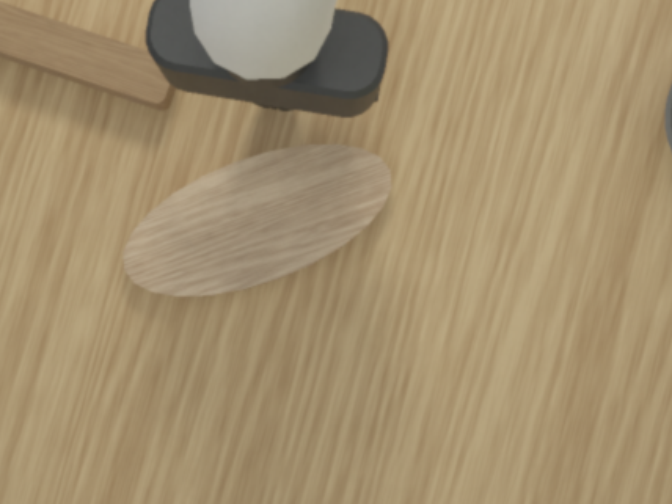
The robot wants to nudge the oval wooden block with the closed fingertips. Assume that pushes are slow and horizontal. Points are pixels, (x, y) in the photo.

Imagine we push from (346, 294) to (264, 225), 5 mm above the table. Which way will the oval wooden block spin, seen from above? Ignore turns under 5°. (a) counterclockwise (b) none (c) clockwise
b
